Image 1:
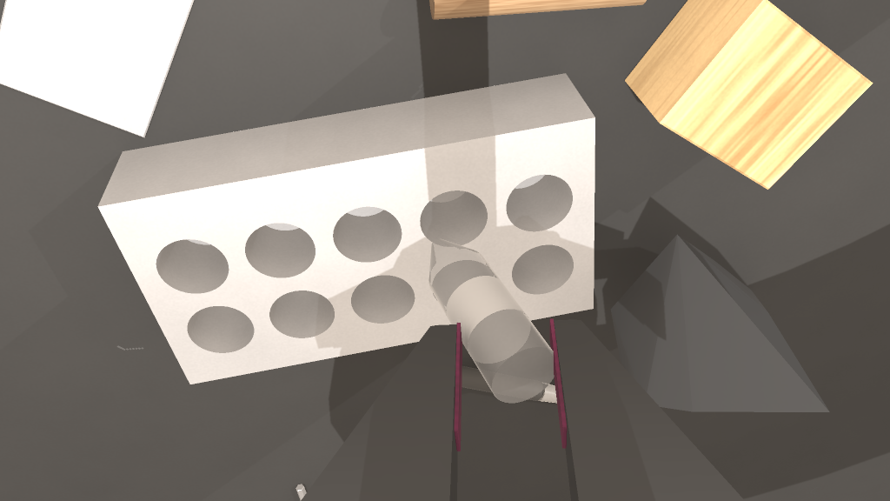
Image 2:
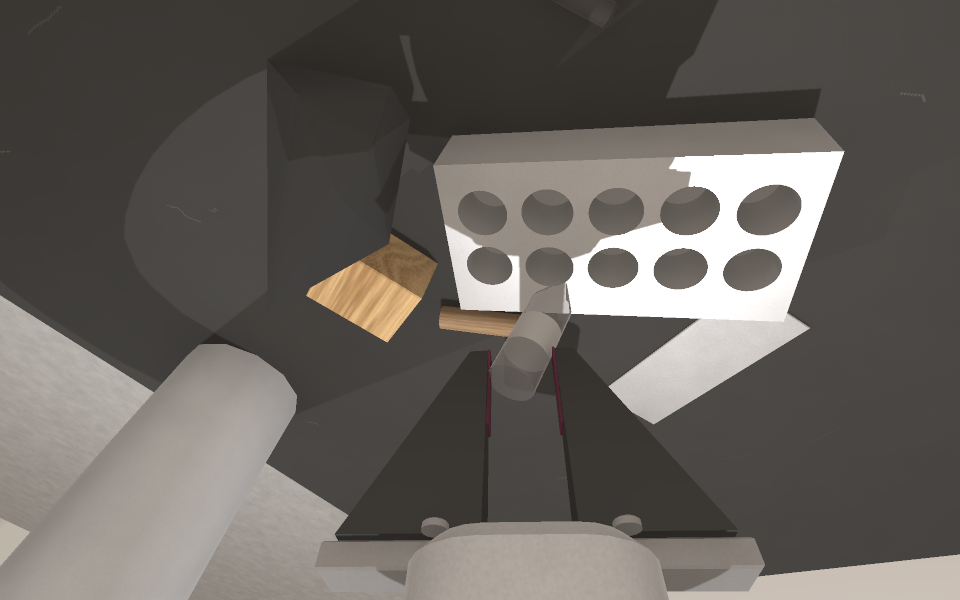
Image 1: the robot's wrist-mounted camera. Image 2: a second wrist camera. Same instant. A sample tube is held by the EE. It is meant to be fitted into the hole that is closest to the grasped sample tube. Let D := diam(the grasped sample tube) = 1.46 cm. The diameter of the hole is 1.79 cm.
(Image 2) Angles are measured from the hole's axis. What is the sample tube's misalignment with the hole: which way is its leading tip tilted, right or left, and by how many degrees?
Right, 13.4 degrees
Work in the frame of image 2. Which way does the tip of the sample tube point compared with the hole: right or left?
Right
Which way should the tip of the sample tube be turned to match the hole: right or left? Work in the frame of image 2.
Left
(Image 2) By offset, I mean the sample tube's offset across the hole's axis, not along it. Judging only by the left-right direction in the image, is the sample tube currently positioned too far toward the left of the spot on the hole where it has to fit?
No
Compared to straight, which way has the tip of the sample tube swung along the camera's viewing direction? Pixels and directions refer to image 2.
Toward the camera
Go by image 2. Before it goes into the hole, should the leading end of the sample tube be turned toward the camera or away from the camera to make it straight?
away
